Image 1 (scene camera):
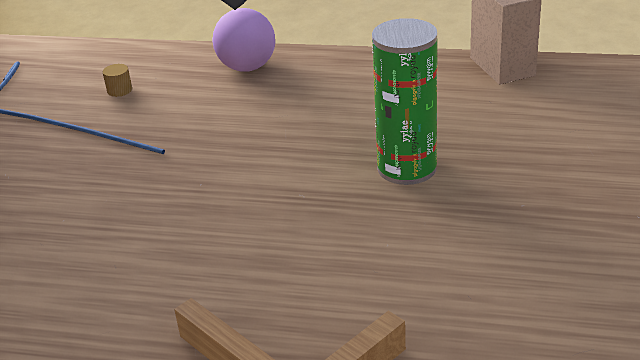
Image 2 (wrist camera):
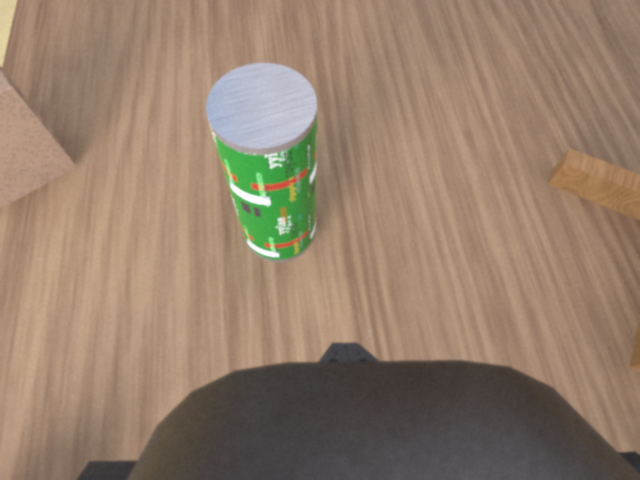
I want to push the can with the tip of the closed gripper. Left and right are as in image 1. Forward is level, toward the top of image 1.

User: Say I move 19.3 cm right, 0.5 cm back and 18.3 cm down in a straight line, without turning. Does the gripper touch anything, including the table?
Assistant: Yes.
